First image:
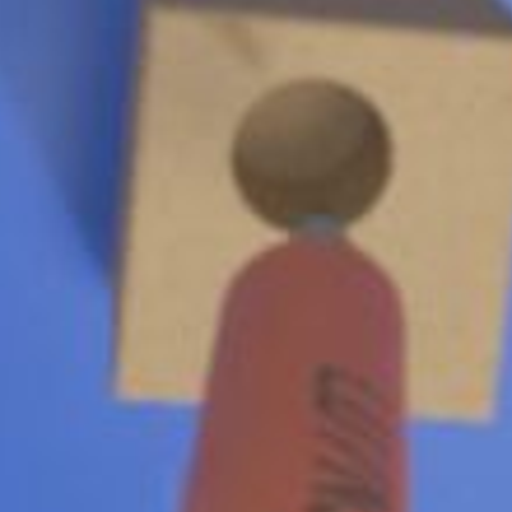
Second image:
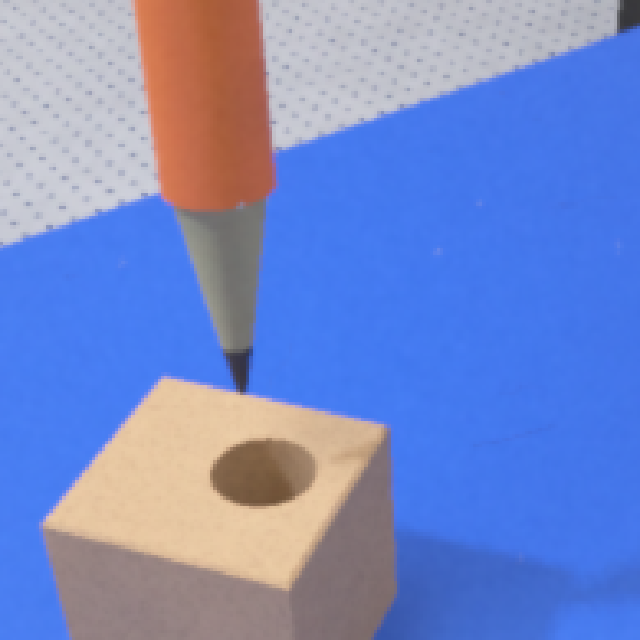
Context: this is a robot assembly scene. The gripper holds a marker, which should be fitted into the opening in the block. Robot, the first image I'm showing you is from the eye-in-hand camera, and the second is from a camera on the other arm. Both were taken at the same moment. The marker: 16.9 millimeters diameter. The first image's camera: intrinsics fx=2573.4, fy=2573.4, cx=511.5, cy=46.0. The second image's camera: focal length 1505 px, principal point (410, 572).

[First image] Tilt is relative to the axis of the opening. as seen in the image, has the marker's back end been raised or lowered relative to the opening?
it's been lowered.
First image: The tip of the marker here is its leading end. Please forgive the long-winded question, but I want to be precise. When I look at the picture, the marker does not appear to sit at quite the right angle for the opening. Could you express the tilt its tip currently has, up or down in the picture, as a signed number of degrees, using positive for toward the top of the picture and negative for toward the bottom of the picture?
+2°
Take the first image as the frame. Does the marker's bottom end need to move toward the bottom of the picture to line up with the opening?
no
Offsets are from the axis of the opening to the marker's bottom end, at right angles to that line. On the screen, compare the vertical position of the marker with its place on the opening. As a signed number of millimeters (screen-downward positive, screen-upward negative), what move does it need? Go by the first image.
-2.1 mm
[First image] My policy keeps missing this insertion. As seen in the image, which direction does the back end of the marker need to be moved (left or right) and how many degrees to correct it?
Right, 6 degrees
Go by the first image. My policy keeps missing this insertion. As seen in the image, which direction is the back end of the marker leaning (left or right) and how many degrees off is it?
Left, 6 degrees
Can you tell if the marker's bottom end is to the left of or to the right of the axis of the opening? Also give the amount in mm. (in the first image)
0.3 mm left
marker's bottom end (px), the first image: (322, 214)
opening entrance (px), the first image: (312, 157)
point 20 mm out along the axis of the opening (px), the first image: (328, 203)
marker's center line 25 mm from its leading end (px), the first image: (315, 292)
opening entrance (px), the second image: (263, 471)
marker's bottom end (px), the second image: (242, 391)
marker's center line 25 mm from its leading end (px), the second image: (225, 246)
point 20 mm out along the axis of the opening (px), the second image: (252, 374)
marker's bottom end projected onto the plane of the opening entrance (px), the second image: (252, 468)
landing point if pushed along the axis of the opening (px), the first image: (309, 176)
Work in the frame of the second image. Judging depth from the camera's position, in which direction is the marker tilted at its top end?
Away from the camera's position
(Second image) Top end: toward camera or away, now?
away
